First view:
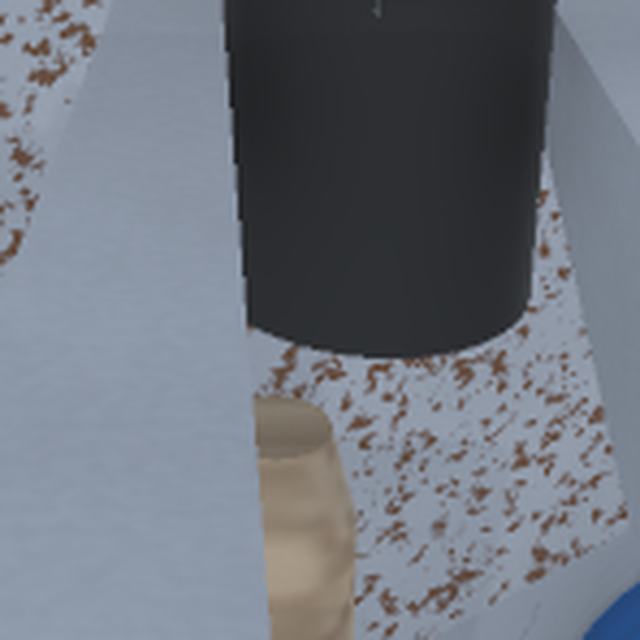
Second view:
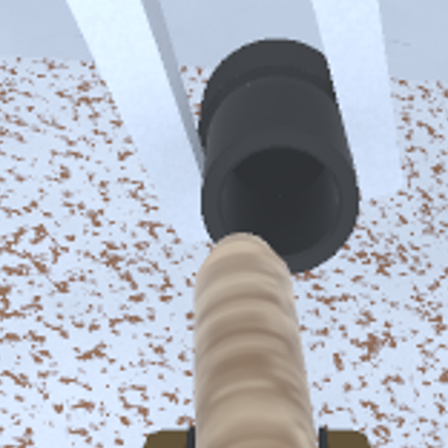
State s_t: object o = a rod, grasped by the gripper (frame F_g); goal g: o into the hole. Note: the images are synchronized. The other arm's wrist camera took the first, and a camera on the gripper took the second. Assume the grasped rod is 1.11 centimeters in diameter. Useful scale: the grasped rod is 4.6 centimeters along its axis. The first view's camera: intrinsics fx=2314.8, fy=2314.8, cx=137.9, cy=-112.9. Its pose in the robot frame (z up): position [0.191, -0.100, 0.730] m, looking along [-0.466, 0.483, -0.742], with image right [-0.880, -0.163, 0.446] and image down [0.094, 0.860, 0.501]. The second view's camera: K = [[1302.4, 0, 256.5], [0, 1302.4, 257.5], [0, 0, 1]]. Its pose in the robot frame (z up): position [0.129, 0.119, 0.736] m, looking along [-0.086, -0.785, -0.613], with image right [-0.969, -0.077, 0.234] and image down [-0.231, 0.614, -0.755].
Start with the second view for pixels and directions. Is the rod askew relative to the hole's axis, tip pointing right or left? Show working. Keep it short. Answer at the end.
Tip at [241, 262]
30 mm back along its center line: [252, 398]
If it were straight, that would be at [237, 389]
The difference has a component of 14.7 px right
At about 10.37 px/mm, that's 14.7 / 10.37 = 1.4 mm
Its rear end leans asin(1.4 / 30) = 3° that way, so its tip points left
Final answer: left

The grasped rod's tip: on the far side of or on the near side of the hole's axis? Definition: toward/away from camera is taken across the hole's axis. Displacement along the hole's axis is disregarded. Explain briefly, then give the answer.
The second view: tip at [241, 262], hole at [280, 204]
The first view: tip at [272, 426], hole at [367, 285]
Let g be the gap along the axis, d the offset away from the second view's camera, and s the offset to the right in the second view
s ≈ -4.7 mm
In the second view it looks 6.6 mm out along the axis: 0.37 g + 0.93 d + 0.04 s = 6.6
In the first view it looks 9.3 mm out along the axis: 0.9 g - 0.41 d - 0.16 s = 9.3
Solving: g = 10.9 mm, d = 3.0 mm
Final answer: far side

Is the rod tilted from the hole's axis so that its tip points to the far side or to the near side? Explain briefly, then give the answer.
Tip at [241, 262]
30 mm back along its center line: [252, 398]
If it were straight, that would be at [237, 389]
The difference has a component of 9.0 px to the far side
At about 9.05 px/mm, that's 9.0 / 9.05 = 1.0 mm
Its rear end leans asin(1.0 / 30) = 2° that way, so its tip points to the near side
Final answer: near side

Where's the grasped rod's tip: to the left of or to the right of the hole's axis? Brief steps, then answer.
Tip at [241, 262], hole at [280, 204]
Gap along the axis ≈ 10.9 mm
Pushed straight in, it lands at [242, 226]
Its miss has a component of 37.7 px left
Scale that way ≈ 8.03 px/mm
Offset = 37.7 / 8.03 = 4.7 mm
Final answer: left

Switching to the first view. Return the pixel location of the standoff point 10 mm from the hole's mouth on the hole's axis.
[358, 429]

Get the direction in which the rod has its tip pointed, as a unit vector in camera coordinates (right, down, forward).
[-0.01, -0.95, -0.33]

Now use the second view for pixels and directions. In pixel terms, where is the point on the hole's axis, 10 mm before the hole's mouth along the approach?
[281, 235]

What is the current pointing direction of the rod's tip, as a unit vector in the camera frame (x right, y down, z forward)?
[-0.05, -0.43, 0.90]

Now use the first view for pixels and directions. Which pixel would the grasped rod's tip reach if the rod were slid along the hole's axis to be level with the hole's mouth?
[281, 270]
